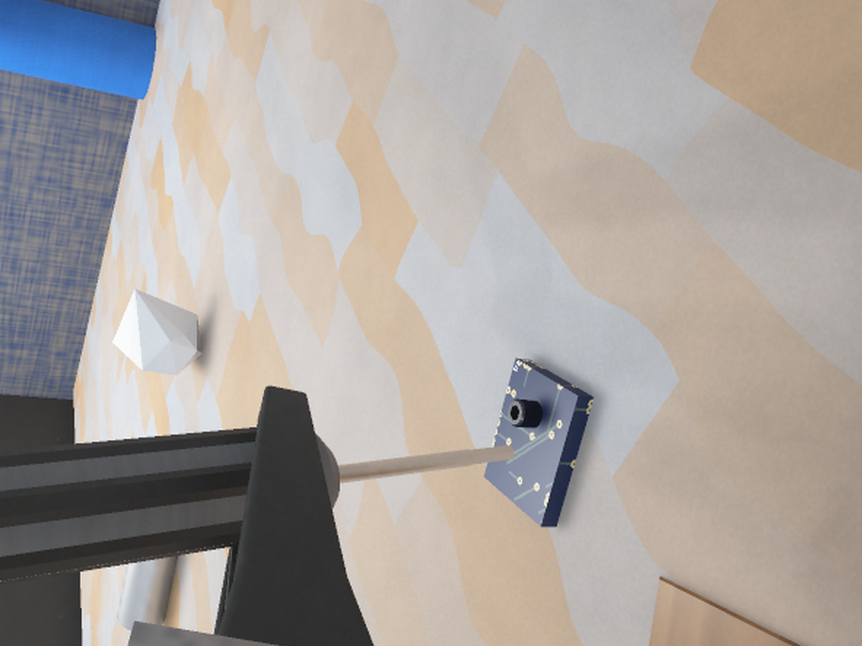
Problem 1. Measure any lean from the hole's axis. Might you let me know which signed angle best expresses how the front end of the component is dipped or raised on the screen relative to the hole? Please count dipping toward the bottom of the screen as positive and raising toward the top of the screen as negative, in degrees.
-8°
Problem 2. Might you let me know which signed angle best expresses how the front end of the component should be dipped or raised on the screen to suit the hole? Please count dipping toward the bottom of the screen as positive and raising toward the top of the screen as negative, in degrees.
+8°
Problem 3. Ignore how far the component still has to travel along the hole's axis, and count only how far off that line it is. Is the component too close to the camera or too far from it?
Too close
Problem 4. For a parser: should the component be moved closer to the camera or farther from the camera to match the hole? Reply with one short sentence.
It should be moved farther from the camera.
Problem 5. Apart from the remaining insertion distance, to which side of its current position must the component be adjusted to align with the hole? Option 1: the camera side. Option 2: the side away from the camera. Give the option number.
2
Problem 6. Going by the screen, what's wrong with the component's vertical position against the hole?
It's low
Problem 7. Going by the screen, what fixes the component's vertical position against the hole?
Bring it higher
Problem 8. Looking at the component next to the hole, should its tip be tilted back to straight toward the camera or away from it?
Its tip should be tilted back toward the camera.
